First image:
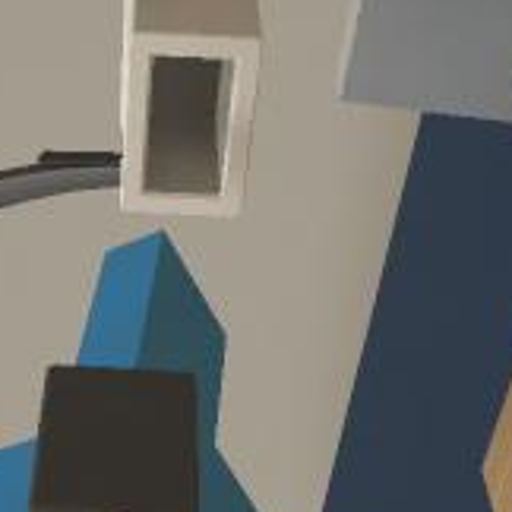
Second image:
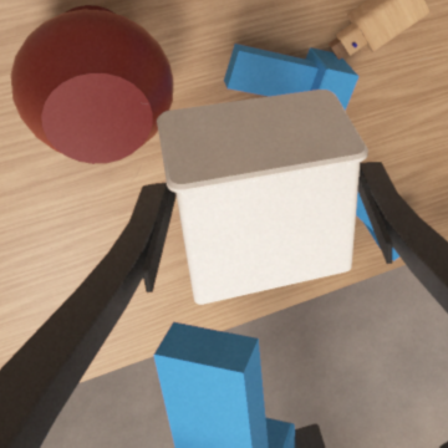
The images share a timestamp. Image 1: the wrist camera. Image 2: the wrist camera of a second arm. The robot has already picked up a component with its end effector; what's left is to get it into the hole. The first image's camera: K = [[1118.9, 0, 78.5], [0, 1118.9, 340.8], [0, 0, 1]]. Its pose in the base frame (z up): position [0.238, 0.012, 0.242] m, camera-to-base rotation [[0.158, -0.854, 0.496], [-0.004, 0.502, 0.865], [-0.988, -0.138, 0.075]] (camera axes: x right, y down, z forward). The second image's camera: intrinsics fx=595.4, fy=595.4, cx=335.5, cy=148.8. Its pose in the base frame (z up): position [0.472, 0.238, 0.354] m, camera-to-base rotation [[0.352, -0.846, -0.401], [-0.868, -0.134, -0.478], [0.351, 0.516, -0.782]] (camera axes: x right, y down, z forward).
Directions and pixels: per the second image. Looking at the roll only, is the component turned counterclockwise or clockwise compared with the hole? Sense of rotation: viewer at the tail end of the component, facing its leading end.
counterclockwise
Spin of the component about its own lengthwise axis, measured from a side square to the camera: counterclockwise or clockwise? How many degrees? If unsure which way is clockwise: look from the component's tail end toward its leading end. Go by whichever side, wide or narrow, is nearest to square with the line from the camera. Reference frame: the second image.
counterclockwise, 31 degrees
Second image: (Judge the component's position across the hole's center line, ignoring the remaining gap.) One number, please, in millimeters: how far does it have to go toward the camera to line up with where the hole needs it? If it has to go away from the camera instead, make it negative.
-4.4 mm
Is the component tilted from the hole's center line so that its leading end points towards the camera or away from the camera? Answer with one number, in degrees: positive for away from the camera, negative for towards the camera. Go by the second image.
6
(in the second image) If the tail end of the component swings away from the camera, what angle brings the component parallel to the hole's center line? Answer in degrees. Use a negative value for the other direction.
6
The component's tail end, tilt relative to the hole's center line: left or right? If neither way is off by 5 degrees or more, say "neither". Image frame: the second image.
neither
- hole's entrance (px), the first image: [188, 130]
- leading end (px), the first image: [167, 294]
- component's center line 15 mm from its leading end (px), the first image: [158, 344]
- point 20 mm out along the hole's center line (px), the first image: [189, 182]
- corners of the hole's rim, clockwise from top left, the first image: [153, 57], [236, 61], [220, 197], [144, 193]
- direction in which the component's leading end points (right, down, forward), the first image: [0.17, -0.61, 0.77]
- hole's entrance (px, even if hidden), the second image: [265, 251]
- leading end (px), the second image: [206, 346]
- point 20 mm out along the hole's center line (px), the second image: [268, 301]
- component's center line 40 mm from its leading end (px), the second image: [220, 433]
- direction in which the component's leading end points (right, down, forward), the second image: [0.01, -0.85, -0.53]
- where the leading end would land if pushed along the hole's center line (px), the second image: [195, 274]
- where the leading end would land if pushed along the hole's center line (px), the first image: [168, 208]
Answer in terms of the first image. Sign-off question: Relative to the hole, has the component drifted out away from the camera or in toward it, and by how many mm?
Out away from the camera, 17.7 mm
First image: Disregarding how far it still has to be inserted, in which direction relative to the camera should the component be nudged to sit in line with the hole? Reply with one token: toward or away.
toward
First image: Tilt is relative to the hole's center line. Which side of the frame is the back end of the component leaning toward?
Left
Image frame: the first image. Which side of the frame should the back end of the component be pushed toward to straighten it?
Right
